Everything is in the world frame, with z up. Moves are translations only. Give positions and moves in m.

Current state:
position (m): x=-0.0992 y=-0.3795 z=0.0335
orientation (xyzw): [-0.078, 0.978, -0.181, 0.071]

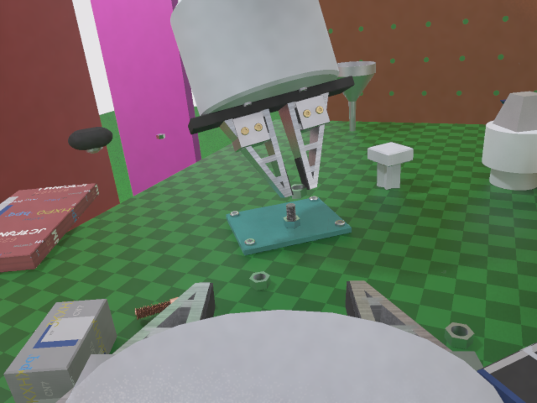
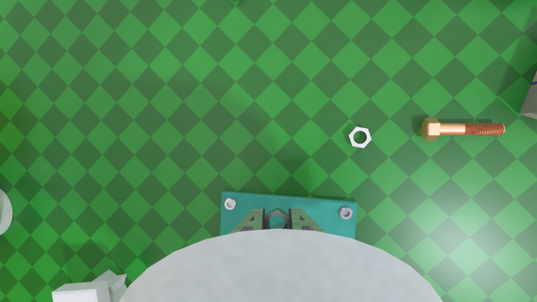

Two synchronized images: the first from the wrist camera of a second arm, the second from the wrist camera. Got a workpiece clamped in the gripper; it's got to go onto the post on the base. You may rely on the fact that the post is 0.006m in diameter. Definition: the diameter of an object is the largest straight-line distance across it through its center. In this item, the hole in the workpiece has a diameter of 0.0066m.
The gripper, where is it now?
x=-0.0992 y=-0.3795 z=0.0335
